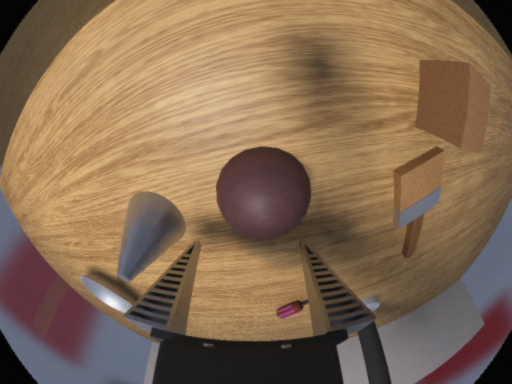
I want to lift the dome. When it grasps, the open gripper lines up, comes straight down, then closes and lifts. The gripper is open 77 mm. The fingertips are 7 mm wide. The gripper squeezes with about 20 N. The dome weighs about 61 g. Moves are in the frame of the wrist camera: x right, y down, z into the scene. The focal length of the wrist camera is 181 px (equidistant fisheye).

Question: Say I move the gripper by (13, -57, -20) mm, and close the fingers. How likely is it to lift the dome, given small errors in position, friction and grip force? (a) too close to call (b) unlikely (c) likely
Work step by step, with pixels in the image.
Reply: Open fingertips: (208, 166) and (326, 167)
Their height above the table: 15 mm
Way in: clear.
The fingers overlap it by 12 mm from their tips.
They meet a corner or a slope.
That's too steep for friction to hold.
Answer: b

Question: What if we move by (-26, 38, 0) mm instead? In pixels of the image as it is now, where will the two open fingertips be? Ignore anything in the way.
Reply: (175, 282) and (264, 288)
